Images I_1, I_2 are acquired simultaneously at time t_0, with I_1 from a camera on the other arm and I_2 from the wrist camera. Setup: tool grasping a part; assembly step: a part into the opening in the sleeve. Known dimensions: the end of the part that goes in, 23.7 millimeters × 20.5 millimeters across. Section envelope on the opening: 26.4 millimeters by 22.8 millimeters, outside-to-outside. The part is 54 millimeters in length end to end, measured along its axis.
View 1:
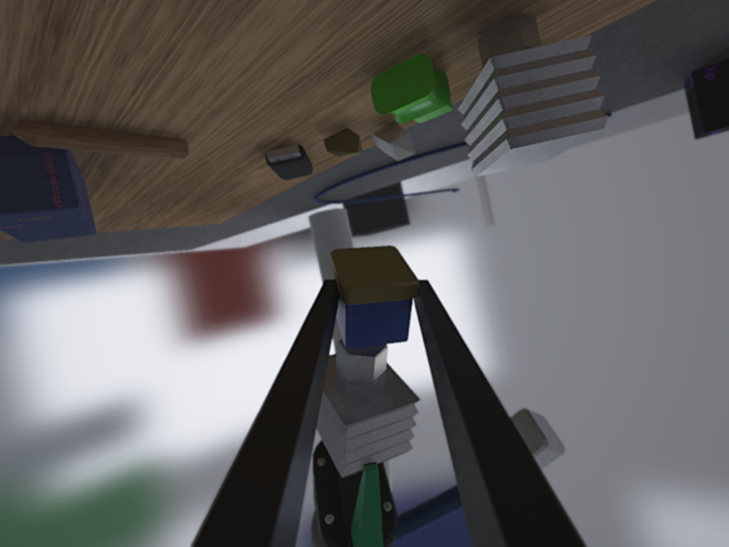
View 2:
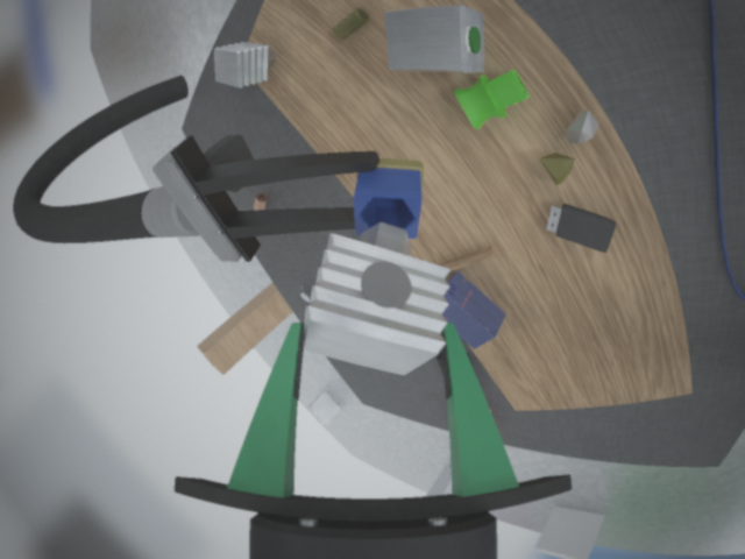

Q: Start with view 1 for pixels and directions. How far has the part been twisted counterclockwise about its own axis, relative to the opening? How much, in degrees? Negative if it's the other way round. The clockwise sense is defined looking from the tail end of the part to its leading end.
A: -14
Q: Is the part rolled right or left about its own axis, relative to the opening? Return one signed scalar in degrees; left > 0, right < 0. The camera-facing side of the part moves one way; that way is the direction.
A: -14
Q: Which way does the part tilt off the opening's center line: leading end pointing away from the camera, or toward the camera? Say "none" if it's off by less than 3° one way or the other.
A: Away
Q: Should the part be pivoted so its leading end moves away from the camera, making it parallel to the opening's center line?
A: No
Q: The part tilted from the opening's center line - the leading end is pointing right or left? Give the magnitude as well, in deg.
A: Right, 1°
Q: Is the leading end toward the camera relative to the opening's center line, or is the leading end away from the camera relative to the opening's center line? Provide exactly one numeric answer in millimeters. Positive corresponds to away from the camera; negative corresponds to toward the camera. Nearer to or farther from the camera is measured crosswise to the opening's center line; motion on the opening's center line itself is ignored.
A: 0.2
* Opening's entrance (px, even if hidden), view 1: (369, 322)
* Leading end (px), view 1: (362, 343)
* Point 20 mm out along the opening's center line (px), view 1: (367, 357)
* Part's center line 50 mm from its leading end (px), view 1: (356, 425)
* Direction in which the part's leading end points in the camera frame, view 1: [0.07, -0.91, -0.40]
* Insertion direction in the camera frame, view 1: [0.04, -0.87, -0.49]
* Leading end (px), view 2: (387, 239)
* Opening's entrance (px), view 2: (386, 217)
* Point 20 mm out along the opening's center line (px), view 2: (384, 249)
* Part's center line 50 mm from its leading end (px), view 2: (366, 342)
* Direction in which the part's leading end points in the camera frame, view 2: [0.18, -0.83, 0.52]
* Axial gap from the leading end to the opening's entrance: 11.9 mm
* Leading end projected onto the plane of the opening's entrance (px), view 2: (388, 221)
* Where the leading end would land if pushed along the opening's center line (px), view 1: (363, 322)
